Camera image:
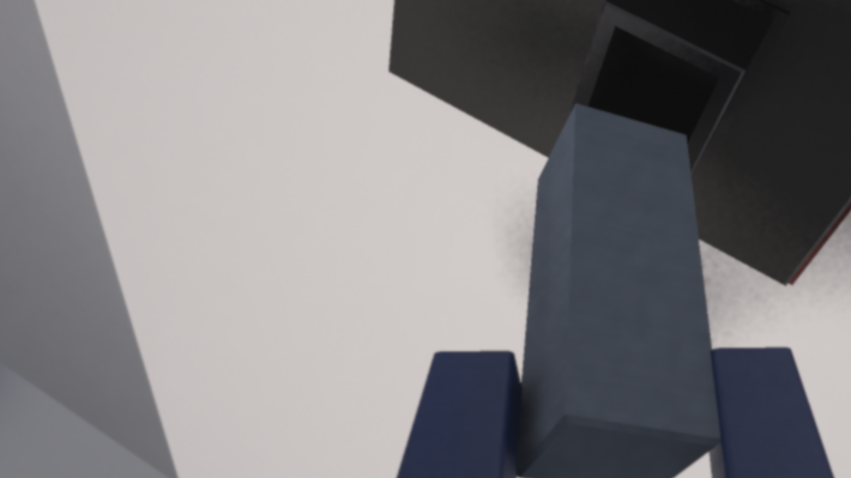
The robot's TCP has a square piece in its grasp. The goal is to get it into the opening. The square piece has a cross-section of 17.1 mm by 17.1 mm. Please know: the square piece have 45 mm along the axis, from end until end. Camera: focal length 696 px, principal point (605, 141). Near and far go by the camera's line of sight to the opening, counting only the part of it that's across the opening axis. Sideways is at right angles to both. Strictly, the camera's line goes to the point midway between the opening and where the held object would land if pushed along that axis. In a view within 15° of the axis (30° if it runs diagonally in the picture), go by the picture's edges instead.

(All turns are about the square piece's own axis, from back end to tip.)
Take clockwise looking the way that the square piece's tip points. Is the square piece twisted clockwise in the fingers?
Yes
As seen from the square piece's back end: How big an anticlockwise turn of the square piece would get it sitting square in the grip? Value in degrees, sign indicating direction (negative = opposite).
+23
